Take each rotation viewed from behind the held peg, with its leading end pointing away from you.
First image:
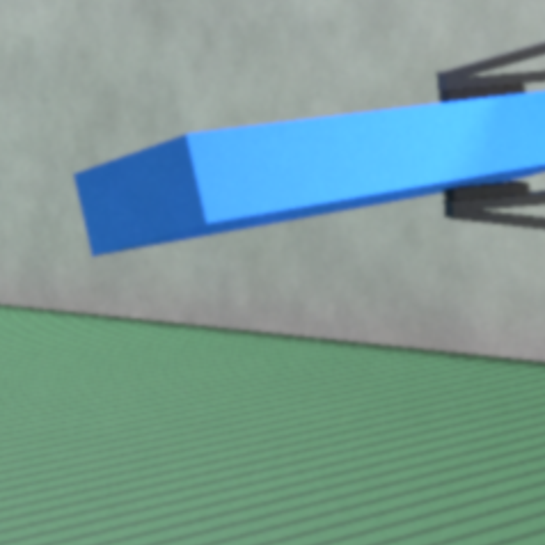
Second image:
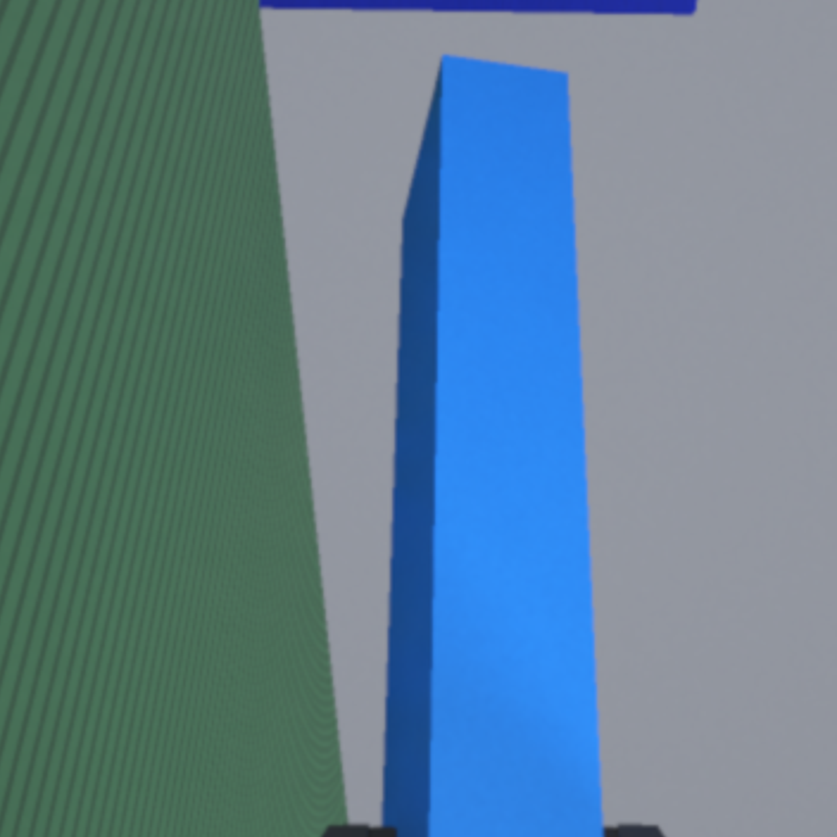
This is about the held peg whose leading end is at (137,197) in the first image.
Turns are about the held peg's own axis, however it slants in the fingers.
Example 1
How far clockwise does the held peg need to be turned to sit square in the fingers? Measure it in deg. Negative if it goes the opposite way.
-12

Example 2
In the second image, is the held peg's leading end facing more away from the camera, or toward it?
Away
